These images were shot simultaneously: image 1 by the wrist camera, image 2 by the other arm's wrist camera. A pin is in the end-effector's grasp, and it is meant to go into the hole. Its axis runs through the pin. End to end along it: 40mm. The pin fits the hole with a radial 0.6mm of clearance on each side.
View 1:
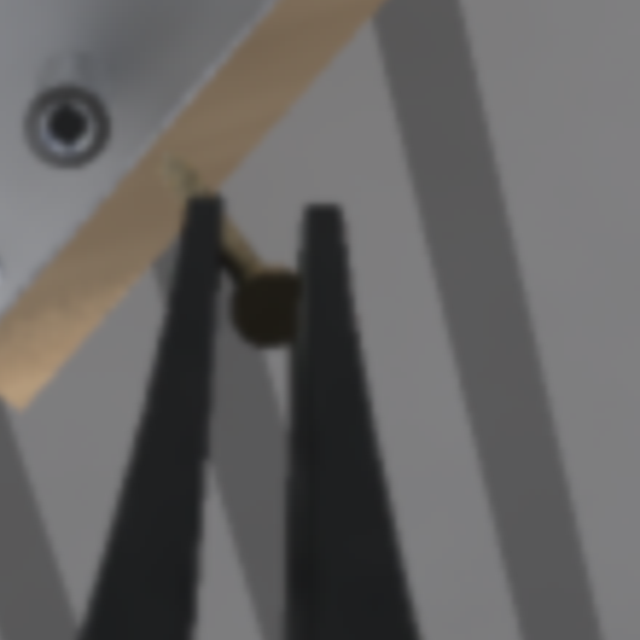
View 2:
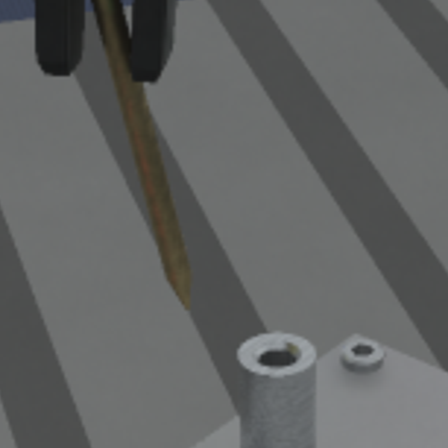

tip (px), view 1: (166, 155)
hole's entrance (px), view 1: (67, 127)
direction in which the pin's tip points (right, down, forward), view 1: [-0.22, -0.30, 0.93]
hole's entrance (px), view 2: (276, 354)
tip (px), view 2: (187, 309)
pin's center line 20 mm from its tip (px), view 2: (144, 145)
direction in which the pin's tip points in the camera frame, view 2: [0.20, 0.74, 0.65]
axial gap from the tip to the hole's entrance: 5.1 mm
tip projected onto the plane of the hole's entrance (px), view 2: (189, 348)
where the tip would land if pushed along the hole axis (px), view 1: (165, 141)
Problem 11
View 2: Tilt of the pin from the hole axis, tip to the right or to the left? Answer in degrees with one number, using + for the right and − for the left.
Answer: 10.7
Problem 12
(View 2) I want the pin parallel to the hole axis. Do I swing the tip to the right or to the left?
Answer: left
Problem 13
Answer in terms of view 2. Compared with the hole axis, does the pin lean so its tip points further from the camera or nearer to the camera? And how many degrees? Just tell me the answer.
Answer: 0.4° nearer
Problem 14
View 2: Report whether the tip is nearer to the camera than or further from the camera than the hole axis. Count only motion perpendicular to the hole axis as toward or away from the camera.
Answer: further
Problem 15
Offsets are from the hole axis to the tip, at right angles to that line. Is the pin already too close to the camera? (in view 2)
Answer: No
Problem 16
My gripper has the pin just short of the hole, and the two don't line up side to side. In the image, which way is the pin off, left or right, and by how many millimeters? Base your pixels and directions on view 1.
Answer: Right, 9.8 mm
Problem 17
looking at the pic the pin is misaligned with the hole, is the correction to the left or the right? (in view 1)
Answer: to the left
